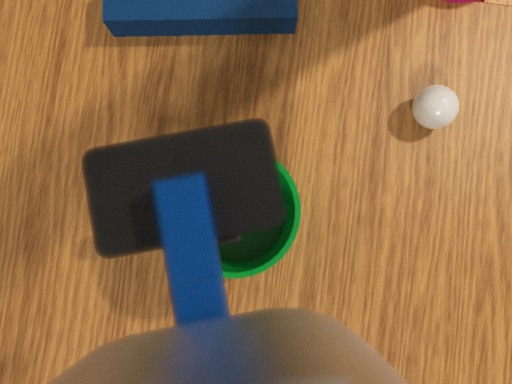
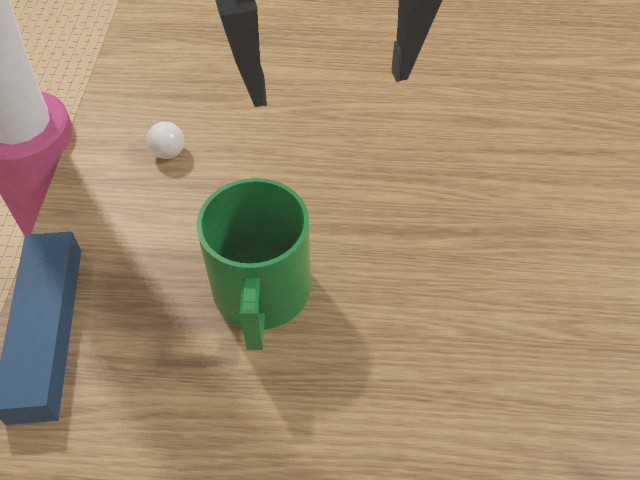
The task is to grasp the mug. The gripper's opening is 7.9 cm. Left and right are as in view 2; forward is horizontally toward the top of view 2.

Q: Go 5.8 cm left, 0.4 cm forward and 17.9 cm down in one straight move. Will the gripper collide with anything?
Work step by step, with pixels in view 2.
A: Path of the gripper's tip: (330, 88) to (256, 253)
Height above the table: 20.0 cm to 2.0 cm
After 13.0 cm, a finger hits the mug at (205, 209).
Answer: Yes
